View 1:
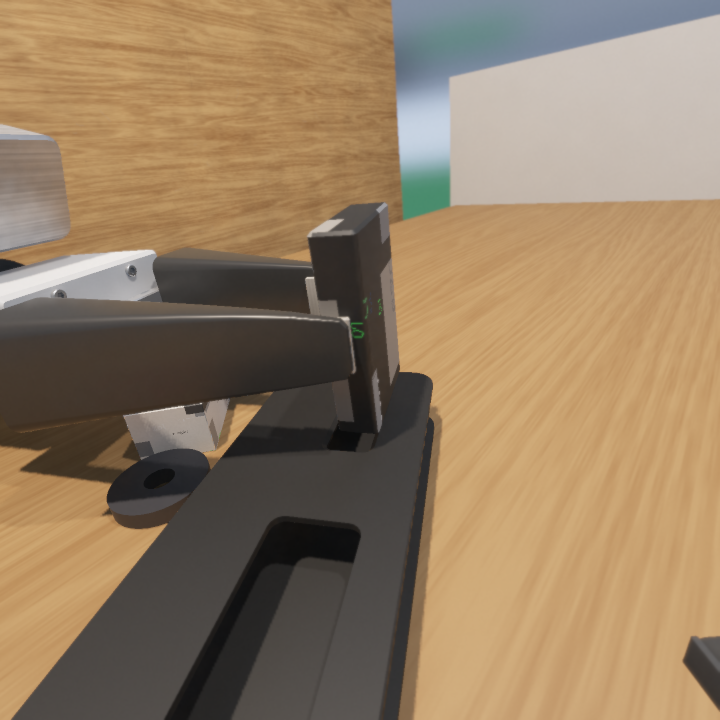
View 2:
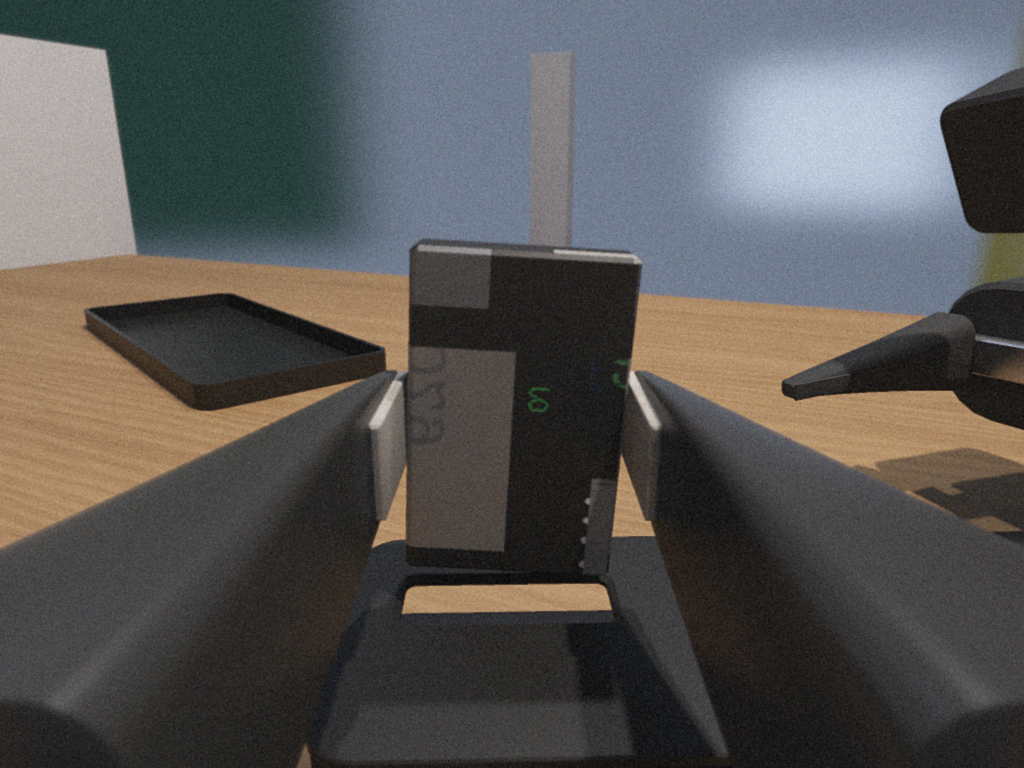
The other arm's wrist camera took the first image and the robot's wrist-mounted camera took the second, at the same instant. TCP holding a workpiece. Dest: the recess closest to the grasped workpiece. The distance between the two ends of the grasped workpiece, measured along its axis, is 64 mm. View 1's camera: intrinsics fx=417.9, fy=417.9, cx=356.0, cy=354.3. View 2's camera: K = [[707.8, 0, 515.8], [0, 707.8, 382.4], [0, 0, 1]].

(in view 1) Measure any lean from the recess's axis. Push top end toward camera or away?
away
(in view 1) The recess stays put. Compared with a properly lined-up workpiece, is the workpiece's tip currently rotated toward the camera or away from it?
The tip is rotated 3° away from the camera.
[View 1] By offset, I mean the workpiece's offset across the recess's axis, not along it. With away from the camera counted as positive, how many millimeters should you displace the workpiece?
1.4 mm
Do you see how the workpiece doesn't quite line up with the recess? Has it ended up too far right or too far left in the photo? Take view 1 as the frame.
It's ended up too far right.
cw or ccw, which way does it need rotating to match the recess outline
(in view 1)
ccw
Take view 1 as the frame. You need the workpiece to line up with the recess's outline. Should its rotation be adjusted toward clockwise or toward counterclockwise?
It should be adjusted toward counterclockwise.
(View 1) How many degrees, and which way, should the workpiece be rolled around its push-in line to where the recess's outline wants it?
2° counterclockwise.
